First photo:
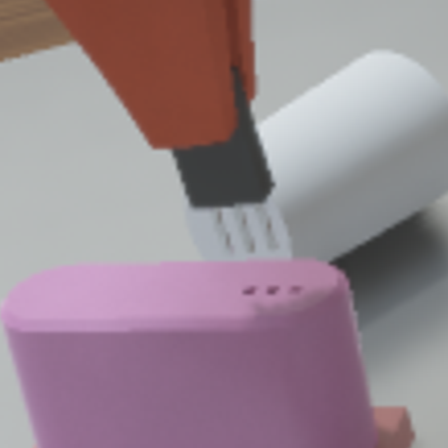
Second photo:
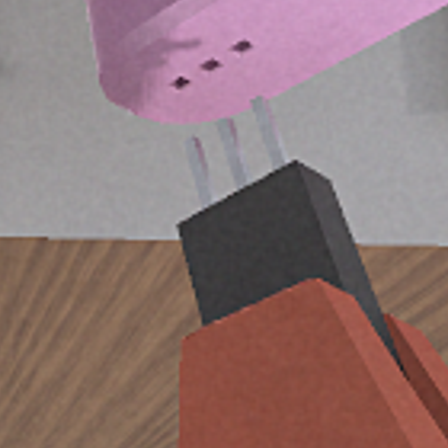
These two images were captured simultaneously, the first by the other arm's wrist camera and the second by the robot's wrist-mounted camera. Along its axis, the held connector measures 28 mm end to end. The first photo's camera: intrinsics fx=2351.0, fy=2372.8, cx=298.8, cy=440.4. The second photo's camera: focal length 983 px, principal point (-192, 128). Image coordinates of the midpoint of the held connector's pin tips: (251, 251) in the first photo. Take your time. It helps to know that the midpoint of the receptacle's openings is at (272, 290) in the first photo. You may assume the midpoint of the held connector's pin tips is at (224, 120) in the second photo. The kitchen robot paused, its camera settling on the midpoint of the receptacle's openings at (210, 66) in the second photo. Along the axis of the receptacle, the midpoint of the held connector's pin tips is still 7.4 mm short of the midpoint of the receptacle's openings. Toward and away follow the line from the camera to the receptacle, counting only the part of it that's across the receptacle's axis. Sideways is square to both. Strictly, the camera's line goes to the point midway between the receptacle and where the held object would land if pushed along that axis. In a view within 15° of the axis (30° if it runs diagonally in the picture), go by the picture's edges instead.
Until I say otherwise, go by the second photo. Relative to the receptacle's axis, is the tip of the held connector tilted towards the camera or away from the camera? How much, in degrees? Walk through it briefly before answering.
Tip at (224, 120)
10 mm back along its center line: (254, 215)
If it were straight, that would be at (249, 221)
The difference has a component of 4.5 px towards the camera
At about 5.34 px/mm, that's 4.5 / 5.34 = 0.8 mm
Its rear end leans asin(0.8 / 10) = 5° that way, so its tip points away from the camera
Final answer: 5 deg away
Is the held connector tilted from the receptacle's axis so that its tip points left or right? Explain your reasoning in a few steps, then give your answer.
Tip at (224, 120)
10 mm back along its center line: (254, 215)
If it were straight, that would be at (249, 221)
The difference has a component of 6.9 px right
At about 13.17 px/mm, that's 6.9 / 13.17 = 0.5 mm
Its rear end leans asin(0.5 / 10) = 3° that way, so its tip points left
Final answer: left
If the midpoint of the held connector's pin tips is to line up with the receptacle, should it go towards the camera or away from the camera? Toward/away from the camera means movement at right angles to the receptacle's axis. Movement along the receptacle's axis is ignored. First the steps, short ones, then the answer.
The second photo: tip at (224, 120), receptacle at (210, 66)
The first photo: tip at (251, 251), receptacle at (272, 290)
Let g be the gap along the axis, d the offset away from the second photo's camera, and s the offset to the right in the second photo
s ≈ 0.1 mm
In the second photo it looks 4.9 mm out along the axis: 0.83 g + 0.56 d = 4.9
In the first photo it looks -1.8 mm across the axis (right is positive): 0.81 d - 0.59 s = -1.8
Solving: g = 7.4 mm, d = -2.1 mm
Final answer: away
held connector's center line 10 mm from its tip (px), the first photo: (230, 190)
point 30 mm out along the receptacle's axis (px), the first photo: (231, 99)
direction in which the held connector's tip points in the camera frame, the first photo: [0.28, 0.81, 0.52]
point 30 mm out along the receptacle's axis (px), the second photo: (286, 378)
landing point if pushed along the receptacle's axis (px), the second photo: (207, 54)
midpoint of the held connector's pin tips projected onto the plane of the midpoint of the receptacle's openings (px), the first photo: (260, 296)
